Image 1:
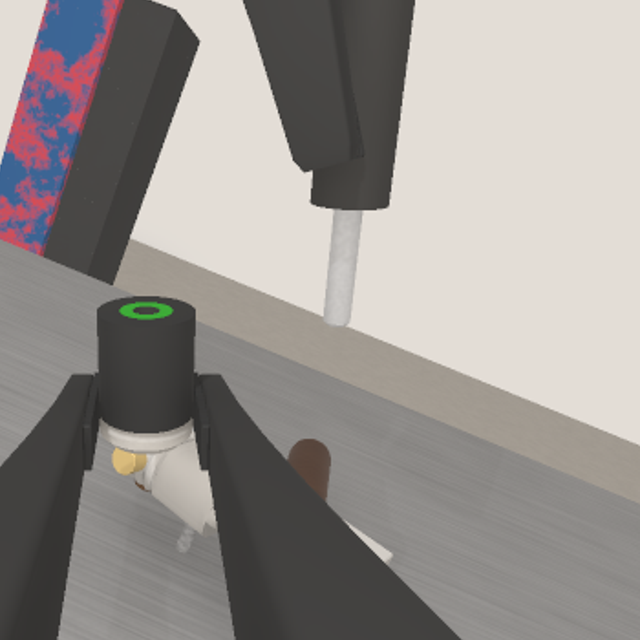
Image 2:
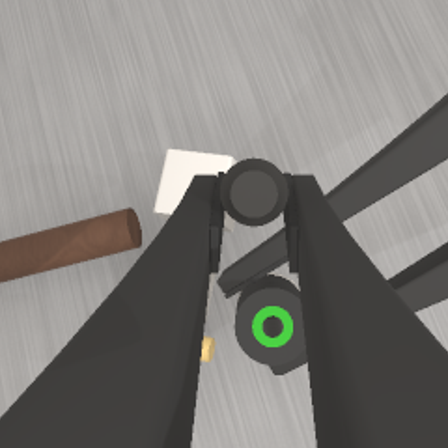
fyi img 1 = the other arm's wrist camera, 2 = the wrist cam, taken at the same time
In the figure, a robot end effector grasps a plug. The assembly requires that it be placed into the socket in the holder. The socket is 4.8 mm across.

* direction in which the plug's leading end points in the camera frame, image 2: [0.02, 0.05, 1.00]
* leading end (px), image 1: [336, 324]
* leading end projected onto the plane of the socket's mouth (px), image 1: [334, 337]
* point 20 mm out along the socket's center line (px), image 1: [146, 190]
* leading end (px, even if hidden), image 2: [254, 184]
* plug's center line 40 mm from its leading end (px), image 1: [367, 32]
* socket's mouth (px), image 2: [272, 326]
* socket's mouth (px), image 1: [146, 310]
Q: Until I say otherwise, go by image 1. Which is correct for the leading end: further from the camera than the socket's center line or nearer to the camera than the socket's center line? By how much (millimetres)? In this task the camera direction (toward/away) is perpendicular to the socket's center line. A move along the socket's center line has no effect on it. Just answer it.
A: nearer, 9.2 mm
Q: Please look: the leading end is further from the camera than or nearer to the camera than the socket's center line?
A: nearer
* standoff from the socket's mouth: 2.1 mm
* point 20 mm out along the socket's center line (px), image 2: [275, 350]
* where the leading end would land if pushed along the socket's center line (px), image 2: [254, 184]
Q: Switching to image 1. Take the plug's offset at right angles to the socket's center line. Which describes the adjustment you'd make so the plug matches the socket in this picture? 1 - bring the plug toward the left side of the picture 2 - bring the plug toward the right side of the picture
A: 1
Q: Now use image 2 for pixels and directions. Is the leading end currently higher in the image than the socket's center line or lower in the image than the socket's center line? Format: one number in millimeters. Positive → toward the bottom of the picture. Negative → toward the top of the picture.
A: -31.2
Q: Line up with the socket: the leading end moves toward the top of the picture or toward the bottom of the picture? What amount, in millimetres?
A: down, 31.2 mm
